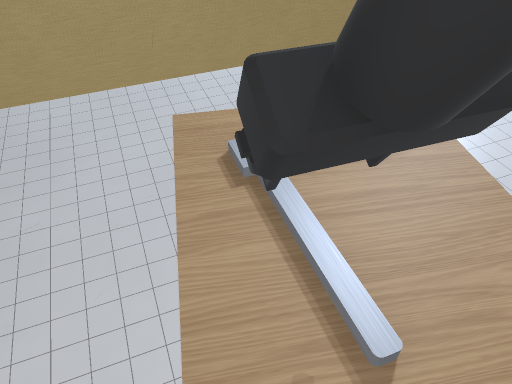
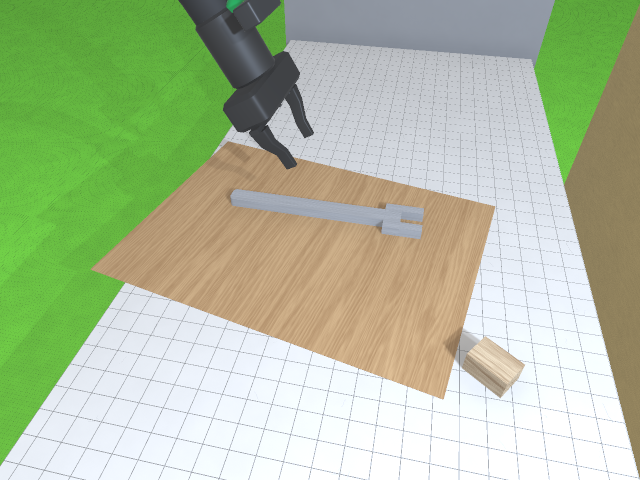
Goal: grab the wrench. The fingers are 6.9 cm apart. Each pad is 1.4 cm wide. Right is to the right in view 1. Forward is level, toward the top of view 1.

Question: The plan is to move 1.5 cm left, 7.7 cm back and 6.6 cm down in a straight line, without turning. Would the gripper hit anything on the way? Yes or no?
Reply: No
